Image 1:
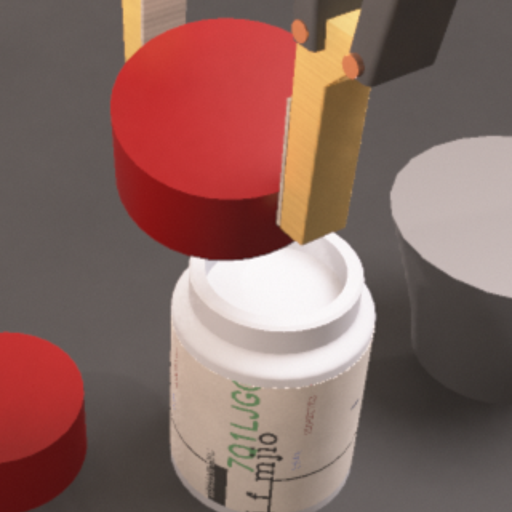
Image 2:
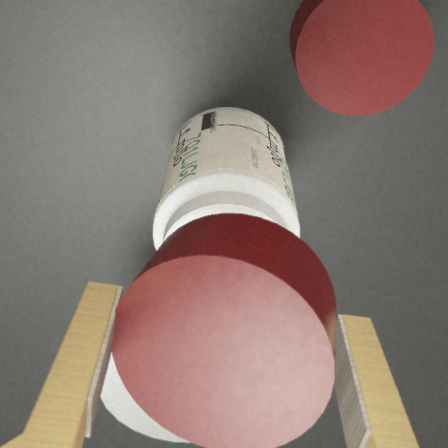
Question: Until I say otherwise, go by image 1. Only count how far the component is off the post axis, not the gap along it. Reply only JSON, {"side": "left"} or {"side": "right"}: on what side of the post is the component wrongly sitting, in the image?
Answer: {"side": "left"}

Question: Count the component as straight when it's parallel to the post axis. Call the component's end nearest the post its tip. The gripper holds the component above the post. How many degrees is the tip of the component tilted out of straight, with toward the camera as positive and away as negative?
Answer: -16.4°

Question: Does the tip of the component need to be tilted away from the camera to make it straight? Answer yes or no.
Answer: no

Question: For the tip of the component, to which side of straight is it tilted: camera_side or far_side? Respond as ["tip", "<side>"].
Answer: ["tip", "far_side"]

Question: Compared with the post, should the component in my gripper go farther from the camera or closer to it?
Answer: It should go farther from the camera.
